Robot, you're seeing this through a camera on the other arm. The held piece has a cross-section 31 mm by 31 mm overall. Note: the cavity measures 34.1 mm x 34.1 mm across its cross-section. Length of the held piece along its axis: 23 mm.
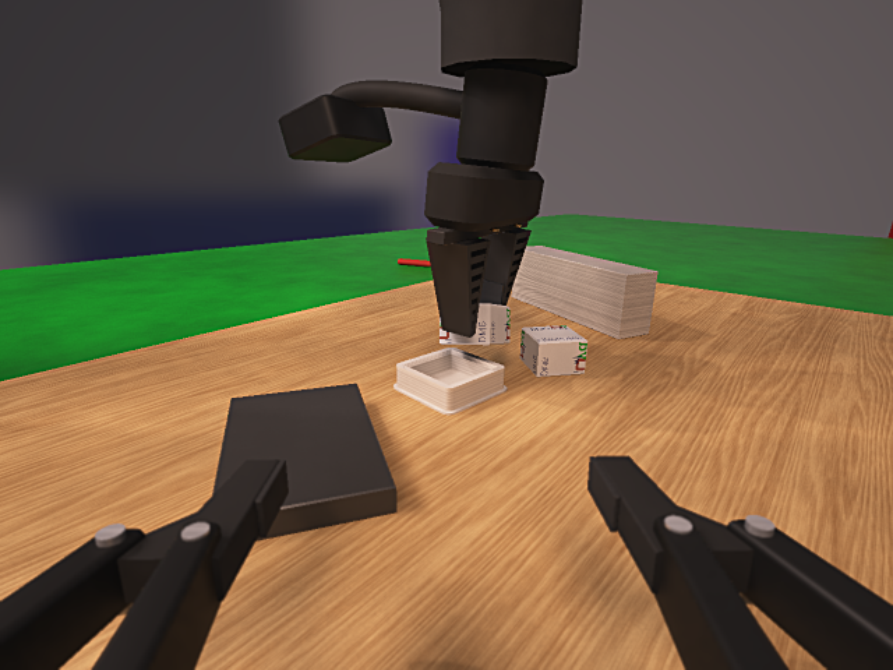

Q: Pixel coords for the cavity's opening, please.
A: (450, 365)
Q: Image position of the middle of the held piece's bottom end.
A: (475, 344)
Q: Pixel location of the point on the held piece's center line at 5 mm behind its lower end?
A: (475, 335)
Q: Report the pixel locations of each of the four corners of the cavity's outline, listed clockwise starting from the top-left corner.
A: (407, 364), (451, 350), (493, 366), (449, 383)
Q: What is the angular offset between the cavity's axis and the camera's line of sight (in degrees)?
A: 68°
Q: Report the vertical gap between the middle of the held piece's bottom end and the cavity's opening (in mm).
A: 8.3 mm
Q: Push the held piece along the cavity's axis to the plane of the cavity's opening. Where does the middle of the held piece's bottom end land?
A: (475, 357)
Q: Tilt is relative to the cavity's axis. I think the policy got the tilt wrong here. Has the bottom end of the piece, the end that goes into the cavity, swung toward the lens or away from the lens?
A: toward
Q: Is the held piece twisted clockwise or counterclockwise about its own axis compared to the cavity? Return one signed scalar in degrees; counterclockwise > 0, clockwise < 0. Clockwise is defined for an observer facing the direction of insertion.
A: 19
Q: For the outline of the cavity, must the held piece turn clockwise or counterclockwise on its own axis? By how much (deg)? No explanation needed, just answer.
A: Clockwise, 19°
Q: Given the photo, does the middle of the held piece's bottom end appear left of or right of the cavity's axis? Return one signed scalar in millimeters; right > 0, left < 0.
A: 14.2
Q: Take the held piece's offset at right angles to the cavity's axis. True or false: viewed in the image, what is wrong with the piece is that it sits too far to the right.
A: True
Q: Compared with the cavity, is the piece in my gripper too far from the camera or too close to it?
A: It's too far from the camera.
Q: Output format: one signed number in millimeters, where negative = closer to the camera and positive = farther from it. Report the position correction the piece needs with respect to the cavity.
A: -13.5
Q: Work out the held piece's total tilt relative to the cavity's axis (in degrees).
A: 18°
